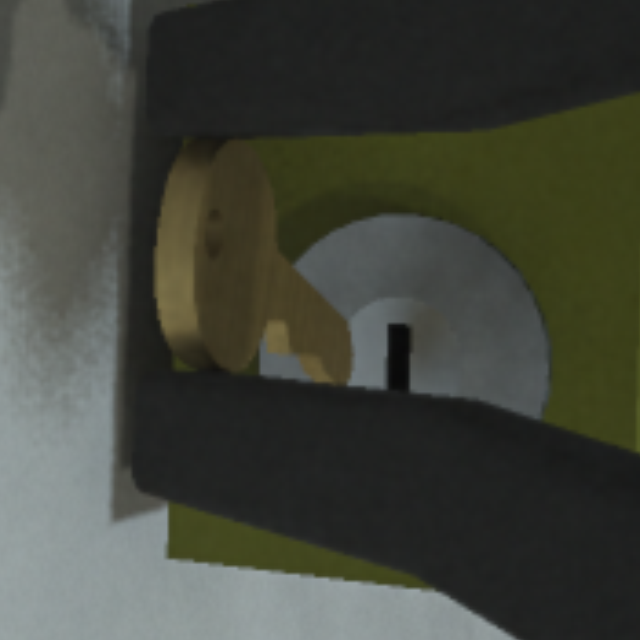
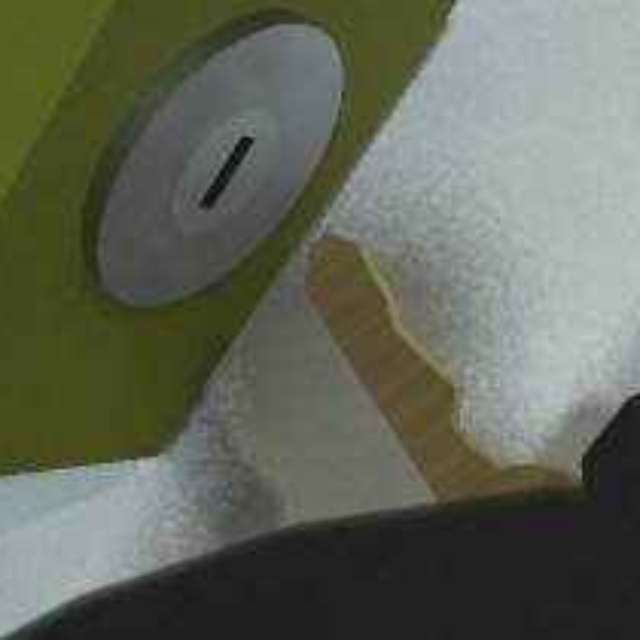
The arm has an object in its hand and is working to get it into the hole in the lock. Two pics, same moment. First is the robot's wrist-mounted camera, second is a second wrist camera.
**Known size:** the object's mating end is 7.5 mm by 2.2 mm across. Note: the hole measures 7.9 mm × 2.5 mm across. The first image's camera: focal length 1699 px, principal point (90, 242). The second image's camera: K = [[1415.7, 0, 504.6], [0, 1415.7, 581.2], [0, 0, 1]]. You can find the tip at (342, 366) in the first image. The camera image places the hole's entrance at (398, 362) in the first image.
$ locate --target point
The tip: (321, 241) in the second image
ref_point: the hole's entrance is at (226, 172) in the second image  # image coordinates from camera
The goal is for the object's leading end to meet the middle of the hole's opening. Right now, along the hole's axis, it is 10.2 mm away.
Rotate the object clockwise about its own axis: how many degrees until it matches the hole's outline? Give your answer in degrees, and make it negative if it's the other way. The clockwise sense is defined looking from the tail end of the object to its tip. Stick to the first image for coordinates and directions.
0.0
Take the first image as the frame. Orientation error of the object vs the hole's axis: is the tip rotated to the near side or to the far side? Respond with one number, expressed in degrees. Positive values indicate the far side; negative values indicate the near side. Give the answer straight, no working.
3.4
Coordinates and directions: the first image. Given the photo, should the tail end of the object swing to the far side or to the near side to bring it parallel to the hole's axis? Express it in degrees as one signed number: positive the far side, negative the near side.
3.4
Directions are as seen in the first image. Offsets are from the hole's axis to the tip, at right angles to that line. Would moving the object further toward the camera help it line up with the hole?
Yes
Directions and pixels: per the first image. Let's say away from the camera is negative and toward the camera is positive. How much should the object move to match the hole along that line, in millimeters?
+3.0 mm
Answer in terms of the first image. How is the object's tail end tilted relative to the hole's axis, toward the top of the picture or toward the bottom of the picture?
up
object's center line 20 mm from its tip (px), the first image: (280, 310)
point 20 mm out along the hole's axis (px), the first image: (341, 371)
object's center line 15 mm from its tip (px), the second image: (407, 375)
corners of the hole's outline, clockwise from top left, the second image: (242, 134), (255, 138), (211, 209), (197, 206)
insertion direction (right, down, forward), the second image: [-0.74, -0.65, 0.15]
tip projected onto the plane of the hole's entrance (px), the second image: (243, 174)
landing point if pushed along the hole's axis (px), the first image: (370, 362)
